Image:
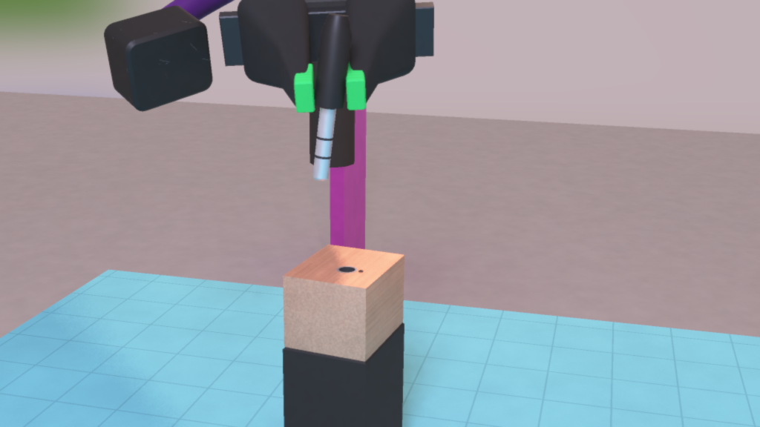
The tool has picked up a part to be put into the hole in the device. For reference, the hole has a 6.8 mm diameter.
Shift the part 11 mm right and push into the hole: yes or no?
No. Swing the part's upper end 6.4° left, pivoting on its tip. Then make that move, and slide it straight in.
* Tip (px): (320, 179)
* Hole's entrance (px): (347, 269)
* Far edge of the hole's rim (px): (346, 266)
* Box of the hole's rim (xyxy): [338, 266, 355, 272]
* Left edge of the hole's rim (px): (338, 269)
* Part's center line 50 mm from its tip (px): (334, 54)
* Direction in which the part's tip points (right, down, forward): [-0.12, 0.96, 0.27]
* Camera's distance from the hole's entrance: 38.6 cm
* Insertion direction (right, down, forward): [-0.01, 0.96, 0.28]
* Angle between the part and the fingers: 70.6°
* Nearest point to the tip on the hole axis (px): (347, 179)
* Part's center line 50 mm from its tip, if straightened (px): (319, 53)
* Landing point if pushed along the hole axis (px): (320, 269)
